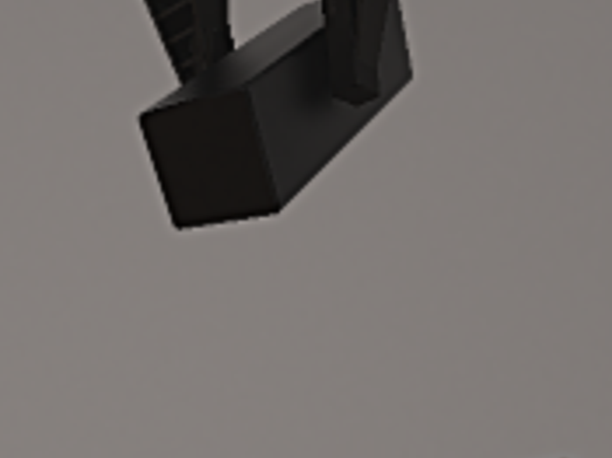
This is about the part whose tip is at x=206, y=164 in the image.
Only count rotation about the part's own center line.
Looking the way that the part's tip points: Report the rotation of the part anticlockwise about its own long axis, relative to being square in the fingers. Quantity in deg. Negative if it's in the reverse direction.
10
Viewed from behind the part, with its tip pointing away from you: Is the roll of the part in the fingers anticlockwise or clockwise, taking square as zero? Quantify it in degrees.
Anticlockwise, 10°
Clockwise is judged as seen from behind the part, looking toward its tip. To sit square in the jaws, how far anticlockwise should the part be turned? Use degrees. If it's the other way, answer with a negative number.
-10
